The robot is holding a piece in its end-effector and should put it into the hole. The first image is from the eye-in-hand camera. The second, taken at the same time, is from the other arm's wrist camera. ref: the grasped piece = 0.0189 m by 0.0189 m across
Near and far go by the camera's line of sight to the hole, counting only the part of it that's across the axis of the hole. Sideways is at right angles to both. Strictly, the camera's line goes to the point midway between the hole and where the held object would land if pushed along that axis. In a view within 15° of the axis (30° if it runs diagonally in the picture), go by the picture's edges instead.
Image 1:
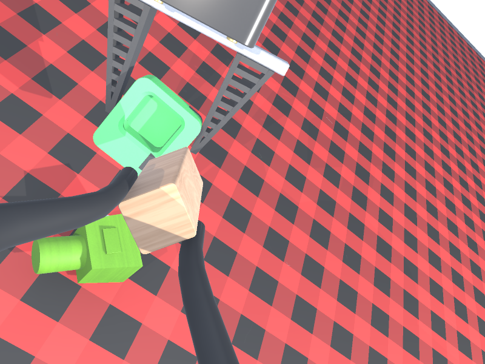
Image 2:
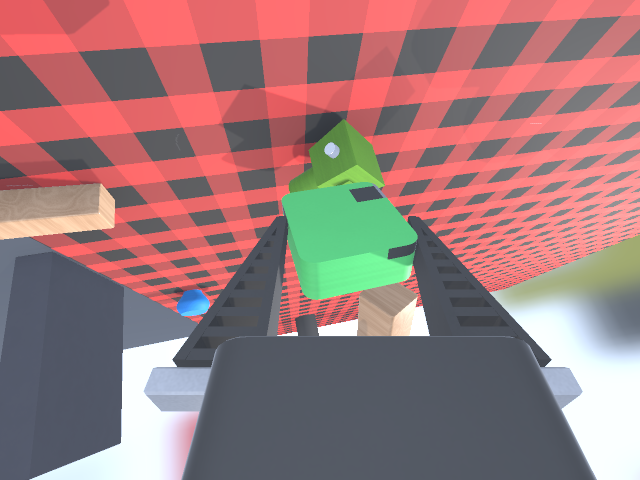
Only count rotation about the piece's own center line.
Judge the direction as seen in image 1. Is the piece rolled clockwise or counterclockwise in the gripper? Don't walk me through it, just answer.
Clockwise

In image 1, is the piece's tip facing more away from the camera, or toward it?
Away
